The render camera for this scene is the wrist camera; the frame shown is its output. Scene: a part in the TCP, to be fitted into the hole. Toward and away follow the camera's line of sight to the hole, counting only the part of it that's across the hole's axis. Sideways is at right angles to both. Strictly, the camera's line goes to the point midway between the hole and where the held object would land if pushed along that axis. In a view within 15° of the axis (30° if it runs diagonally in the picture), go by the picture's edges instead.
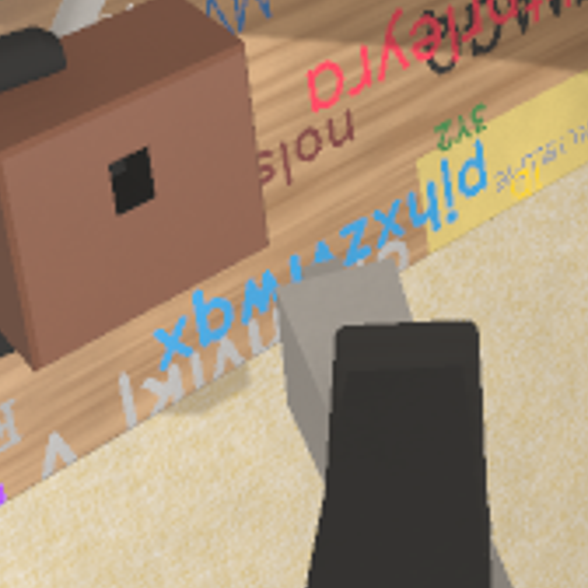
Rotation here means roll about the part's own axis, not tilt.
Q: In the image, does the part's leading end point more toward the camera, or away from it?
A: Away

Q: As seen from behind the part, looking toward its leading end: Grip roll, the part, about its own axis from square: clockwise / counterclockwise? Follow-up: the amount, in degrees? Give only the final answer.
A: 0 deg
